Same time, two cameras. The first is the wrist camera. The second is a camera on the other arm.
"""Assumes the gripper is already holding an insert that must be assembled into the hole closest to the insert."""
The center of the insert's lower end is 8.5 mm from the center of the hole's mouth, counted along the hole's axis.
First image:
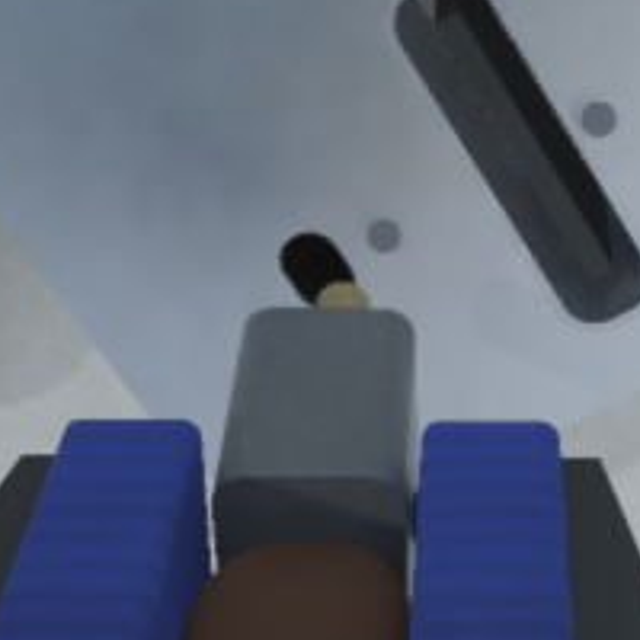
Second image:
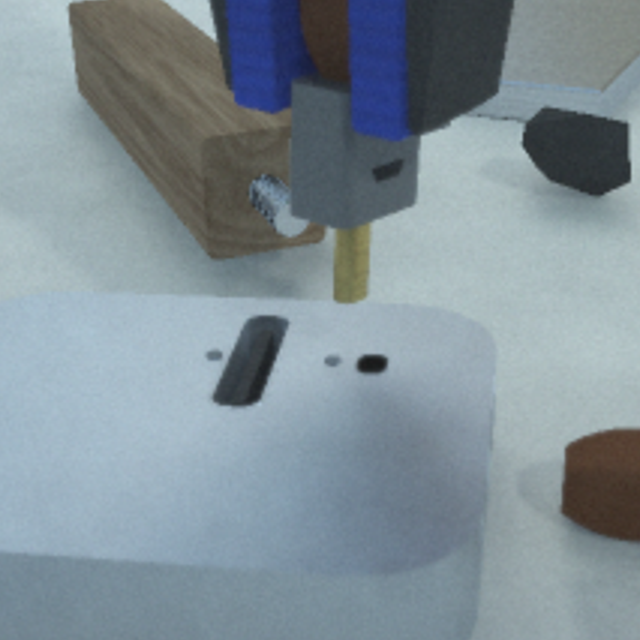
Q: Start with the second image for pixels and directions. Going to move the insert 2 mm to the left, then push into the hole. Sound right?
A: Not yet. That move goes the wrong way. Tilt the insert's back end 3 degrees to the left and 4 degrees nearer to the camera, pivoting on its tip. Roll it 31 degrees anticlockwise, as seen from its back end. Move the insert 2 mm to the right. Then guide it straight in.
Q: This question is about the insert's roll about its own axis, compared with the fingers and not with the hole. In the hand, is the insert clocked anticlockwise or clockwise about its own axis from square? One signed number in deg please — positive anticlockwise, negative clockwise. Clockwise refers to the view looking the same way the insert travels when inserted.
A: 0
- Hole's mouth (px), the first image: (317, 271)
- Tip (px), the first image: (344, 316)
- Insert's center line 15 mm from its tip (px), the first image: (327, 474)
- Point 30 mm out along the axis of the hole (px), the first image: (272, 545)
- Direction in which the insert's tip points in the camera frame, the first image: [0.00, -0.60, 0.80]
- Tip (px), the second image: (350, 297)
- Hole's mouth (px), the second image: (372, 364)
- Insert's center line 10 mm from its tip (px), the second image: (353, 213)
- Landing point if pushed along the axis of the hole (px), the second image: (351, 363)
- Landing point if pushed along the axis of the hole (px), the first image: (352, 252)
